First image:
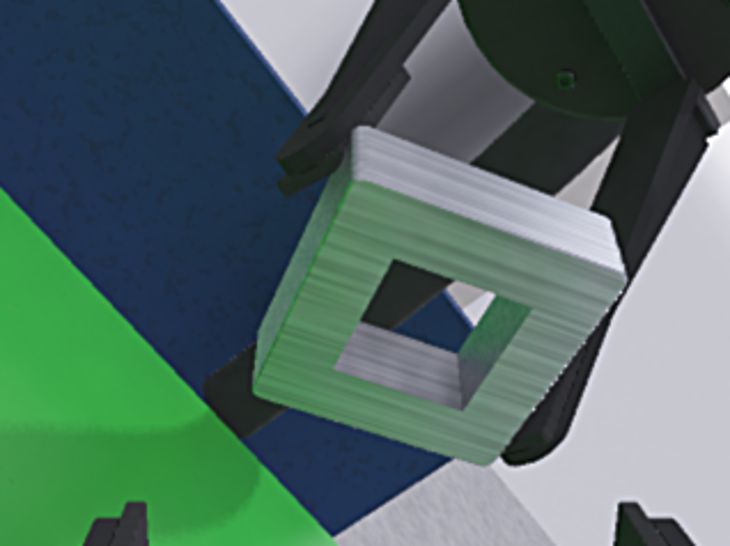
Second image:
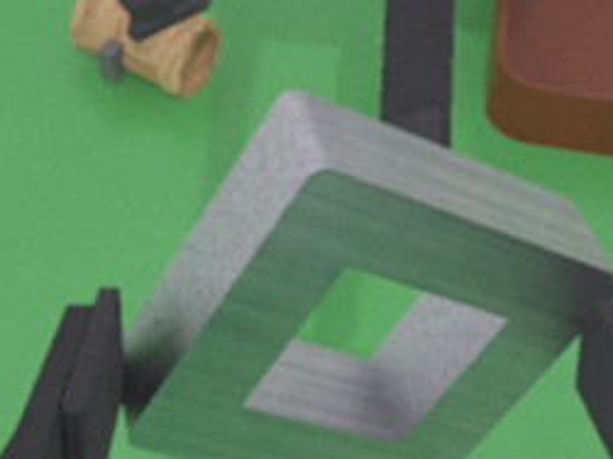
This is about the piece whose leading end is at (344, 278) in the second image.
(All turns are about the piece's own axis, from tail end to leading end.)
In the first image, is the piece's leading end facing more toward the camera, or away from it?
toward

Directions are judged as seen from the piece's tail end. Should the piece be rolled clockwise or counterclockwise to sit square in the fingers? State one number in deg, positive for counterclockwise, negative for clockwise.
31
